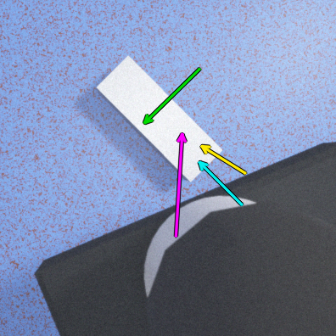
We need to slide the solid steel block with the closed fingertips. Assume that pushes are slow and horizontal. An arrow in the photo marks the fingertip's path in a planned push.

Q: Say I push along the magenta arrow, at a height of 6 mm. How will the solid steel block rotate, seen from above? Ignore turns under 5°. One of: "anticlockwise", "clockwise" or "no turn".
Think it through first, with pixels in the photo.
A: The push goes from (176, 236) to (182, 134).
In the photo, it goes mostly up.
The center of mass is at (157, 120).
The push's line passes right of the center of mass.
Pushing up, right of the center of mass, turns it counterclockwise.
Answer: anticlockwise
